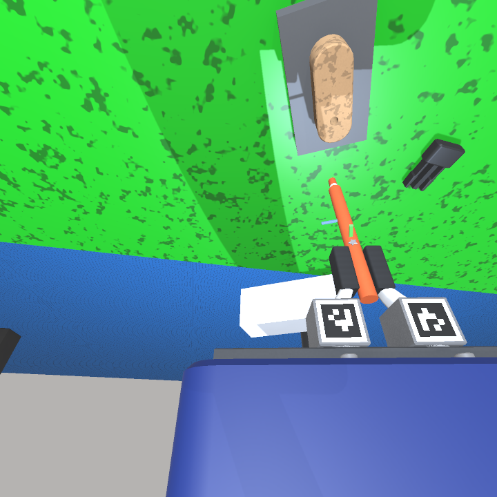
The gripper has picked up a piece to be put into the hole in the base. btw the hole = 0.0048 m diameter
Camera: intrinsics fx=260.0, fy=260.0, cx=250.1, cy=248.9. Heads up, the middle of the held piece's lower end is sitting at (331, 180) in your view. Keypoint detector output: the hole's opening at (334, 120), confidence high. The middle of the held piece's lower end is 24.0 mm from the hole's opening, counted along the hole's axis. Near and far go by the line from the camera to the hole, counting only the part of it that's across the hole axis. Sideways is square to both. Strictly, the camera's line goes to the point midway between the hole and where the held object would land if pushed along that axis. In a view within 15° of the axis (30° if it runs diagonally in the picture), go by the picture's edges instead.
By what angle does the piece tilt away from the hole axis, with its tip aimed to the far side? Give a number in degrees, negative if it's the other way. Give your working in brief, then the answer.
Tip at (331, 180)
50 mm back along its center line: (351, 242)
If it were straight, that would be at (350, 245)
The difference has a component of 2.7 px to the near side
At about 1.25 px/mm, that's 2.7 / 1.25 = 2.2 mm
Its tail end leans asin(2.2 / 50) = 3° that way, so its tip points to the far side
Answer: 3
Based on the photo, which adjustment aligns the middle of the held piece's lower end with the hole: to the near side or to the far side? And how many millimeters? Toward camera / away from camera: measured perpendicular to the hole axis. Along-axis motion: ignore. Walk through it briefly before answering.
Tip at (331, 180), hole at (334, 120)
Gap along the axis ≈ 24.0 mm
Pushed straight in, it lands at (325, 157)
Its miss has a component of 29.7 px to the far side
Scale that way ≈ 1.42 px/mm
Offset = 29.7 / 1.42 = 20.9 mm
Answer: near side, 20.9 mm
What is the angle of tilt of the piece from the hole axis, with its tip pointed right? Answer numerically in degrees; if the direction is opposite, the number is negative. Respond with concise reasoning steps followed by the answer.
Tip at (331, 180)
50 mm back along its center line: (351, 242)
If it were straight, that would be at (350, 245)
The difference has a component of 1.6 px right
At about 2.25 px/mm, that's 1.6 / 2.25 = 0.7 mm
Its tail end leans asin(0.7 / 50) = 1° that way, so its tip points left
Answer: -1
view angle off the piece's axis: 38 degrees
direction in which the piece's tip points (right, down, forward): [0.02, -0.76, 0.65]
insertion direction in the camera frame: [0.01, -0.79, 0.61]
